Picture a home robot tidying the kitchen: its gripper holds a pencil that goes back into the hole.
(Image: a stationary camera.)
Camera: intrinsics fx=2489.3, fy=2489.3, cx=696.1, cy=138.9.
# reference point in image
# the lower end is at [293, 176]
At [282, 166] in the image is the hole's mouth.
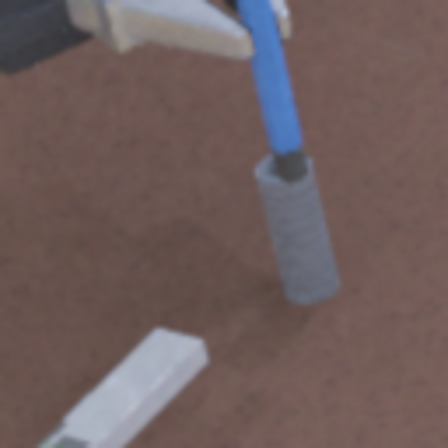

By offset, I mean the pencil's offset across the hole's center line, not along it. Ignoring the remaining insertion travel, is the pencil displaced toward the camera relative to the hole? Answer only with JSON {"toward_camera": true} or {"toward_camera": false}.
{"toward_camera": true}

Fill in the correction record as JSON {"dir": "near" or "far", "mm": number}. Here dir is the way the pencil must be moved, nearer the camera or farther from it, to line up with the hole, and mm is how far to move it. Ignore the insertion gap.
{"dir": "far", "mm": 15.6}

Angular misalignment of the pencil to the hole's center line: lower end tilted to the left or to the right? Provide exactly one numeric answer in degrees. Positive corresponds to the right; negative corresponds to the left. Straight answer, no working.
-0.6

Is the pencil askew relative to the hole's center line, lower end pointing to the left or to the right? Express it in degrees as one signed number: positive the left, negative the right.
0.6
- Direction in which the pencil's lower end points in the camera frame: [0.10, 0.83, 0.55]
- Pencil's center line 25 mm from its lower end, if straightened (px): [274, 97]
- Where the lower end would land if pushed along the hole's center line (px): [298, 194]
